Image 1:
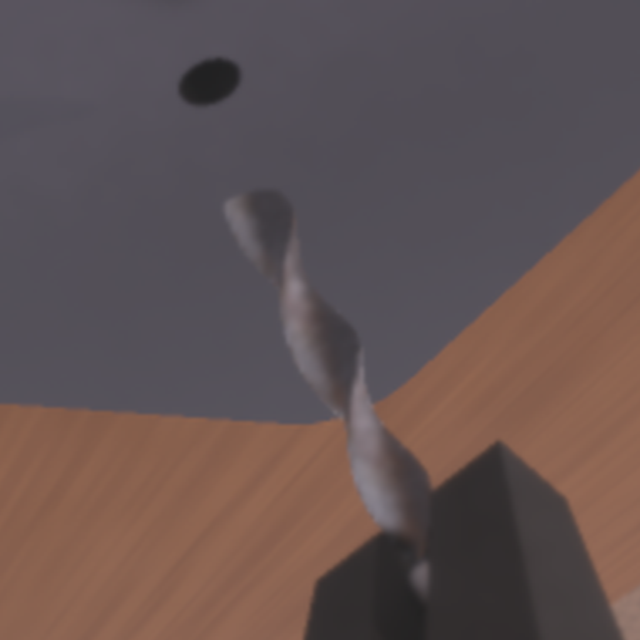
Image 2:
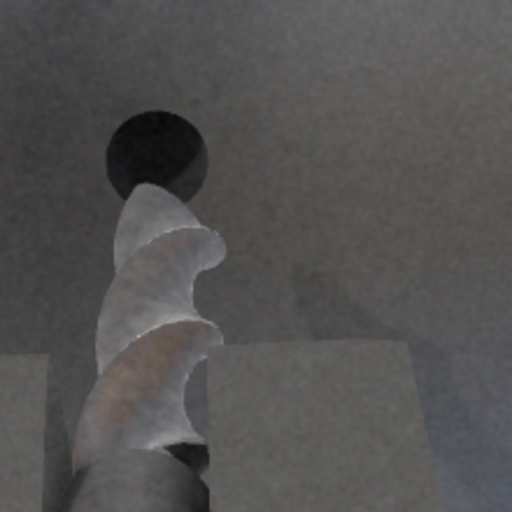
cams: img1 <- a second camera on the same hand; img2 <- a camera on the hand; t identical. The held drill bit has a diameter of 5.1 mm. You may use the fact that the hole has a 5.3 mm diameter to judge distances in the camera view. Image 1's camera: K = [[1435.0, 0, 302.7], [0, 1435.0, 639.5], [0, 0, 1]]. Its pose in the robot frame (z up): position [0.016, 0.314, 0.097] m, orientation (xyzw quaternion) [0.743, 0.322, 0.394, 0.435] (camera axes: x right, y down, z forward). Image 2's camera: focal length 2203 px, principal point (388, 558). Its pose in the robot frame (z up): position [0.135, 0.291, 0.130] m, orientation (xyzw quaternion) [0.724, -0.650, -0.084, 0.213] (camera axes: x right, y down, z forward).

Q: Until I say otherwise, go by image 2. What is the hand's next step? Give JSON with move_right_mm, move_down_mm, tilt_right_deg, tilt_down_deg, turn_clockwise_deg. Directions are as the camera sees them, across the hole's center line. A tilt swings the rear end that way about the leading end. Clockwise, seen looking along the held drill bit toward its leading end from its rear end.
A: {"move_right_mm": 0.0, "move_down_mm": 0.0, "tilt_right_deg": 6, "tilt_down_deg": 1, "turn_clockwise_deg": 0}
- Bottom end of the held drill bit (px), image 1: (253, 201)
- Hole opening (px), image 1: (209, 82)
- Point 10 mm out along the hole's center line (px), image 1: (246, 181)
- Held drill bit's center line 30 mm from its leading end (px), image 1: (409, 517)
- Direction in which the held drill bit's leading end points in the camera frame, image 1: [-0.38, -0.85, 0.35]
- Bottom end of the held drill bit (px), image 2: (172, 227)
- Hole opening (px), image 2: (157, 161)
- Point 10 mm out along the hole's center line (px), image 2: (170, 215)
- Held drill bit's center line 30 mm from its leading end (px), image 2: (145, 468)
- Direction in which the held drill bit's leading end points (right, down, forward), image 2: [-0.06, -0.41, 0.91]
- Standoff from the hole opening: 11.9 mm
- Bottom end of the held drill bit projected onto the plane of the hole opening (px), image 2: (157, 161)
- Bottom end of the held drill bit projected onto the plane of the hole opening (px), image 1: (209, 82)
